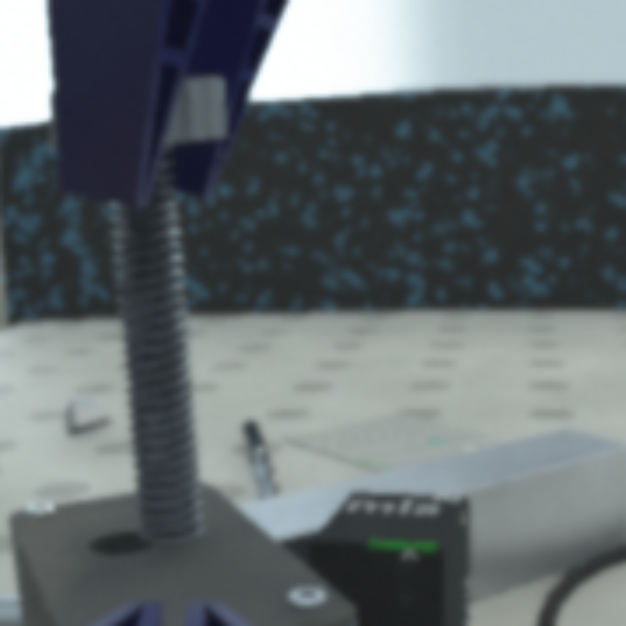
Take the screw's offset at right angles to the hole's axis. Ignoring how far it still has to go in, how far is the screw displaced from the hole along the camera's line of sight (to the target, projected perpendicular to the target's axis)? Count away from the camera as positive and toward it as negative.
-3.5 mm
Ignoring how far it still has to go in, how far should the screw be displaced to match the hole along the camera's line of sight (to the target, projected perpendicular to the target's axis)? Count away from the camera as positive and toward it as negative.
+3.5 mm
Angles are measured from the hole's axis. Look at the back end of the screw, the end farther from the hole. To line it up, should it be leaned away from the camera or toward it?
Away
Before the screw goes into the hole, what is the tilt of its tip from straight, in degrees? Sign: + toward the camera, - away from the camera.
-3°
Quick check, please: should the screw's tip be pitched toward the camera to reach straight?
Yes
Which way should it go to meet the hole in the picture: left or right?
Left
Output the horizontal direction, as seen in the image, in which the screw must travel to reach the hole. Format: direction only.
left
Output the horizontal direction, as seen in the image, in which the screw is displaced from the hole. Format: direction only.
right
